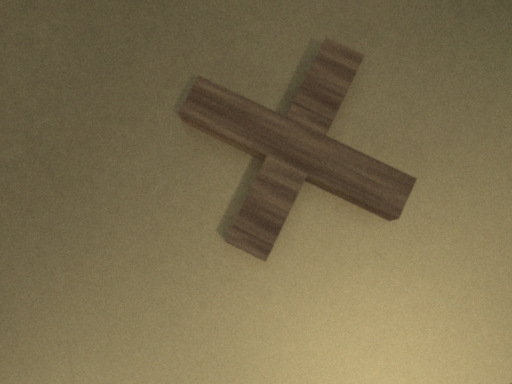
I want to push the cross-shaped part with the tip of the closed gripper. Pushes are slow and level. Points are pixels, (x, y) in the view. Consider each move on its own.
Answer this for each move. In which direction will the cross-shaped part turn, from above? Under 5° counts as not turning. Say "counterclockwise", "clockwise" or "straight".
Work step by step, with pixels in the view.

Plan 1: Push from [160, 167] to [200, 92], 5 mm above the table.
Center of mass: [295, 149]
Looking along the push, its line passes 66 mm left of the center of mass.
Pushing on the left turns it clockwise.
Answer: clockwise

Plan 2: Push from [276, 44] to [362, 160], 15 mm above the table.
Center of mass: [295, 149]
Looking along the push, its line passes 26 mm left of the center of mass.
Pushing on the left turns it clockwise.
Answer: clockwise

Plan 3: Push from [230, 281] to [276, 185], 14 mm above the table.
Center of mass: [295, 149]
The line of the push goes through the center of mass.
That leaves almost no lever to turn it.
Answer: straight
